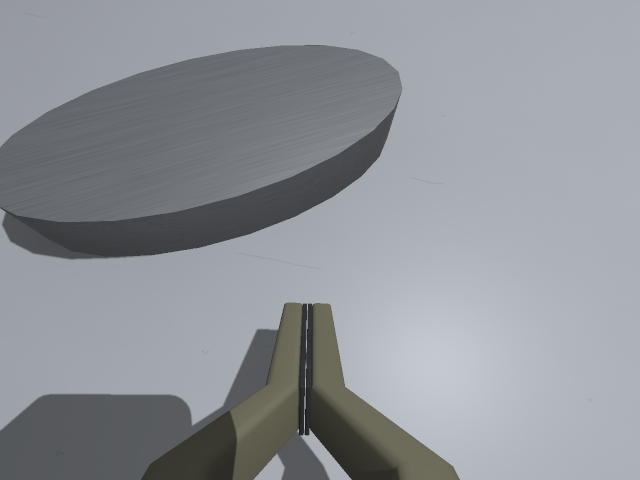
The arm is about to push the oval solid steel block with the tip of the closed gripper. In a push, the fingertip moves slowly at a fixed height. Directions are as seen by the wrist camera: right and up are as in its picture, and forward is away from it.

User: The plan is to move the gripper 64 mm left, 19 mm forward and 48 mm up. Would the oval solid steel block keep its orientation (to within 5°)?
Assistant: No

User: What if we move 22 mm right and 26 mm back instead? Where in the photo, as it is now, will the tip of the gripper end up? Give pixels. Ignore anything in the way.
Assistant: (409, 354)

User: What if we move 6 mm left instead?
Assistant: (285, 325)
